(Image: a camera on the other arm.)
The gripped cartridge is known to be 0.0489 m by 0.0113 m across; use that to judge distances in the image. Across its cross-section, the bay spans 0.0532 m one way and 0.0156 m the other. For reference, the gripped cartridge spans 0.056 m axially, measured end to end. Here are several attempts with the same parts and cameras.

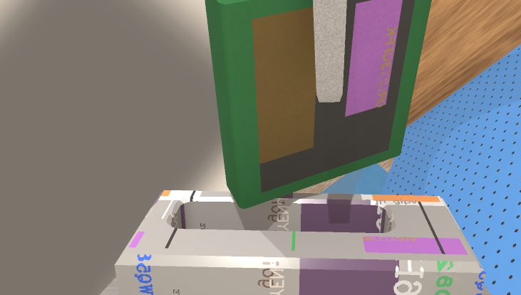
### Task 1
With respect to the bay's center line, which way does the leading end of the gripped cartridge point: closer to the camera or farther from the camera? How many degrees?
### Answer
farther, 20.2°
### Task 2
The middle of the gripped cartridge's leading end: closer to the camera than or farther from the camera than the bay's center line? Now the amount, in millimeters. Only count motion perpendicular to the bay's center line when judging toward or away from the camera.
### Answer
farther, 16 mm
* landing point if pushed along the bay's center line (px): x=316, y=188

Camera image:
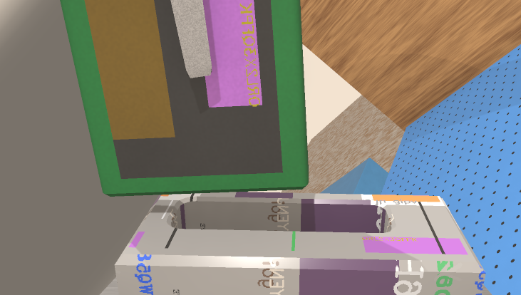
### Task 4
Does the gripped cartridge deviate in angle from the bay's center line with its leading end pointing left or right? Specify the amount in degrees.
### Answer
right, 4.0°
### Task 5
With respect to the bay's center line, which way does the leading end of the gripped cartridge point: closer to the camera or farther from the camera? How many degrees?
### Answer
closer, 0.9°
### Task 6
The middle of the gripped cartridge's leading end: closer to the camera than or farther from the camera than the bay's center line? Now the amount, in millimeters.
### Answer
farther, 3 mm
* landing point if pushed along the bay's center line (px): x=210, y=210

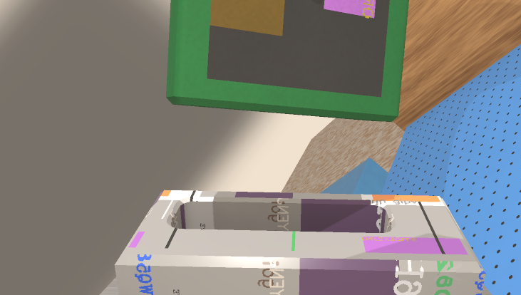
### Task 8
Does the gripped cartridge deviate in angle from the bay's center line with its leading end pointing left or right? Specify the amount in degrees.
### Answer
left, 3.7°
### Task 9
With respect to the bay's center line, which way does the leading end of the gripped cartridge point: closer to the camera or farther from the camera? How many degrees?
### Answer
closer, 17.2°
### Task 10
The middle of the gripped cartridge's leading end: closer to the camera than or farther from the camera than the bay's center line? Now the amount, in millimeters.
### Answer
closer, 9 mm
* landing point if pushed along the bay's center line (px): x=287, y=232

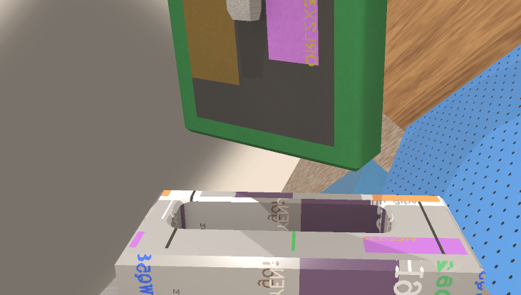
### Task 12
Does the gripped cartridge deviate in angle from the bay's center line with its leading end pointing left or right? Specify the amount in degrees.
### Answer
right, 2.9°
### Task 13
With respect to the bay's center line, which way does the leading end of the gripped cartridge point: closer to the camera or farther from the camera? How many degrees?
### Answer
farther, 2.8°
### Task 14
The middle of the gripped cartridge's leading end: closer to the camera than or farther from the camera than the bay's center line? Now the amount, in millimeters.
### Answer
closer, 1 mm
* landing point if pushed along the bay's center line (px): x=275, y=215

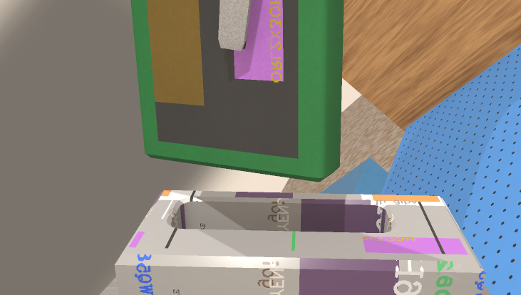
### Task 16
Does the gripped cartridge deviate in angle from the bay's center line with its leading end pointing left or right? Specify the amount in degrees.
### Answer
right, 0.5°
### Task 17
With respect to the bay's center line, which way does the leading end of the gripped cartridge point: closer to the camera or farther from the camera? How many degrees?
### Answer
closer, 5.9°
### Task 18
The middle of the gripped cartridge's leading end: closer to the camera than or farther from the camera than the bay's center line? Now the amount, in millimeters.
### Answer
farther, 2 mm
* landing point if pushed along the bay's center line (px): x=239, y=211
